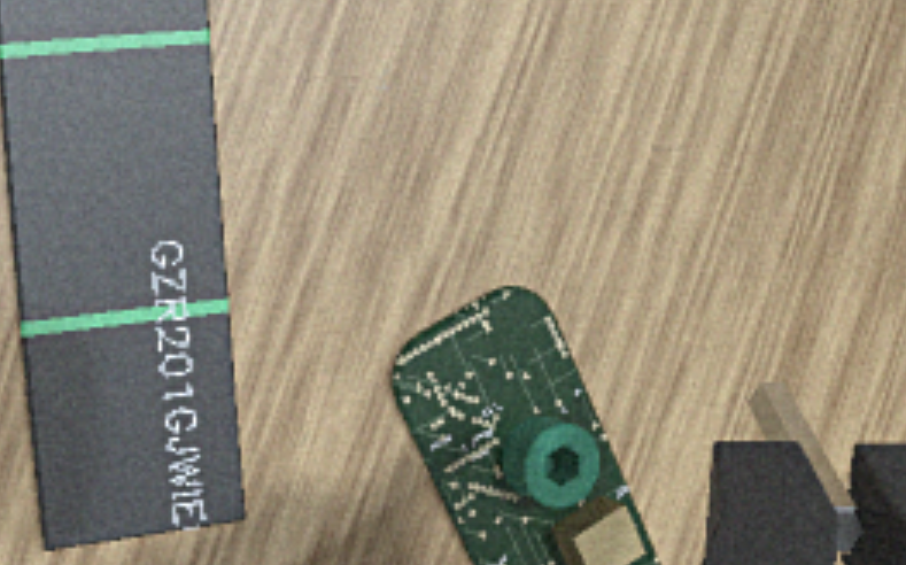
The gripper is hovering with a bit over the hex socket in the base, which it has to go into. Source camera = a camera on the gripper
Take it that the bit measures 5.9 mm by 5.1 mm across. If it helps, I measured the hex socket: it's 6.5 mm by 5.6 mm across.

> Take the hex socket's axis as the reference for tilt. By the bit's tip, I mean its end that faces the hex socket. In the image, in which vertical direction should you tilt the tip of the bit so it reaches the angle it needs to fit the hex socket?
Down
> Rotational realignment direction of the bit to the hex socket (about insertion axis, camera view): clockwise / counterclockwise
counterclockwise
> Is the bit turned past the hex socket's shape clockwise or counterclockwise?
clockwise
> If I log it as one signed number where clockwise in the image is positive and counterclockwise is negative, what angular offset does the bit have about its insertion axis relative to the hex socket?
24°
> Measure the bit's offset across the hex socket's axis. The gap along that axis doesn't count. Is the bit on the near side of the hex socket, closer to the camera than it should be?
Yes
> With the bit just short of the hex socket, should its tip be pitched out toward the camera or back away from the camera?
Out toward the camera
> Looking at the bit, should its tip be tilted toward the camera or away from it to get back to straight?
toward
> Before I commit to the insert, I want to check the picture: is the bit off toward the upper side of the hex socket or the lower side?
It's off toward the upper side in the picture.
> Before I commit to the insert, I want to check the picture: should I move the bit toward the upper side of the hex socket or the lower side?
Move it toward the lower side in the picture.
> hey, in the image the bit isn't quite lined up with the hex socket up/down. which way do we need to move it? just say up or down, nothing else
down
